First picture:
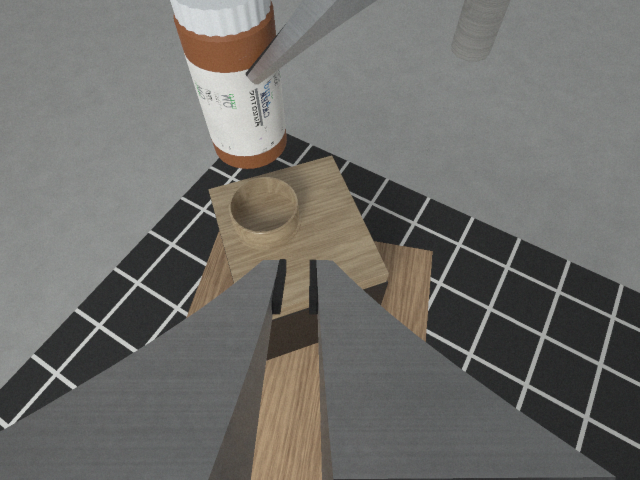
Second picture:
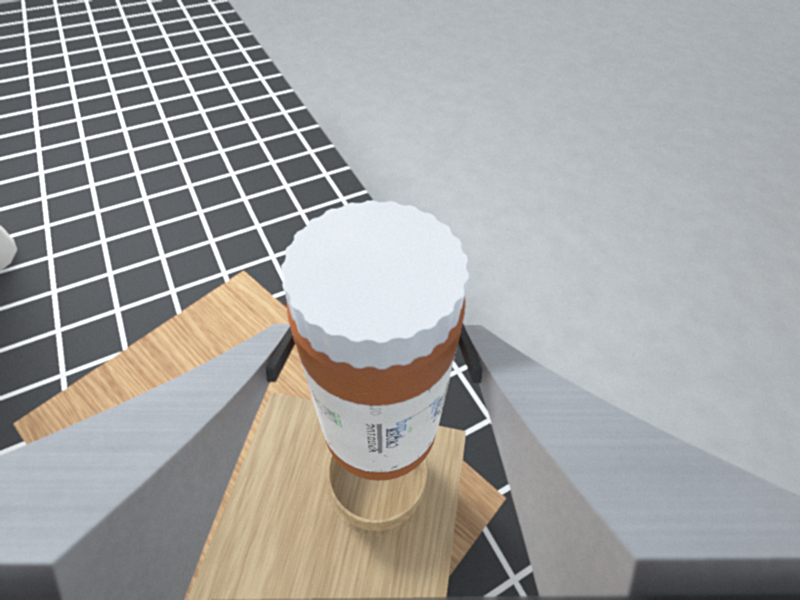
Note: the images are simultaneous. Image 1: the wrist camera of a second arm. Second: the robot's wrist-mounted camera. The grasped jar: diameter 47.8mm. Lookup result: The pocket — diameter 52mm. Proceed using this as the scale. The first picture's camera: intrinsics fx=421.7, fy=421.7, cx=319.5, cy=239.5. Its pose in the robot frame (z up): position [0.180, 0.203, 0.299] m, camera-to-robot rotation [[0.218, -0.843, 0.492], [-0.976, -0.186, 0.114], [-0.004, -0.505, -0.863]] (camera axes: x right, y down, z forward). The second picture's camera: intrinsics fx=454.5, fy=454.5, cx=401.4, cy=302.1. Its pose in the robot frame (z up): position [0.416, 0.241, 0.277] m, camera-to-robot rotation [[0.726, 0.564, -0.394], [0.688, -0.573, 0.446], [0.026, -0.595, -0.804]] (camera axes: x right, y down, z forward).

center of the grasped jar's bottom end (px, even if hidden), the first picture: (251, 142)
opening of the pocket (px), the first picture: (263, 203)
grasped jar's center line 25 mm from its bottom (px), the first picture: (245, 114)
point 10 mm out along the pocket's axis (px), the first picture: (261, 196)
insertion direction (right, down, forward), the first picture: [0.00, 0.51, 0.86]
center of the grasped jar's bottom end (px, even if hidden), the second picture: (380, 424)
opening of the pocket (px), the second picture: (377, 468)
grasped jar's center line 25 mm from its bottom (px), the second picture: (379, 399)
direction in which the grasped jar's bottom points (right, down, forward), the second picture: [-0.03, 0.59, 0.80]
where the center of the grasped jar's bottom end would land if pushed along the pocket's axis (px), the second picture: (382, 470)
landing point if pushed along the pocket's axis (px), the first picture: (263, 201)
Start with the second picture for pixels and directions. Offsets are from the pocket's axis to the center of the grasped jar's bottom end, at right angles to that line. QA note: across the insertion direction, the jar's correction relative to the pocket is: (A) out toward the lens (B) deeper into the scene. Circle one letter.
B
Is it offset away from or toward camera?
Toward
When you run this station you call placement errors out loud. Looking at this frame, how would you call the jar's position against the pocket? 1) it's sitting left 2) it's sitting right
2
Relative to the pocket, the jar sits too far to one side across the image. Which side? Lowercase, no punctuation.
right
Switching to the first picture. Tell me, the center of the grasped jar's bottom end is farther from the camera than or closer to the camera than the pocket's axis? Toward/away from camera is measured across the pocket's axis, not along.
farther
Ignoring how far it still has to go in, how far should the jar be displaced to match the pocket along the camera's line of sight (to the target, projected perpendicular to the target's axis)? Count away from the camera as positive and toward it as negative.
-2.8 mm
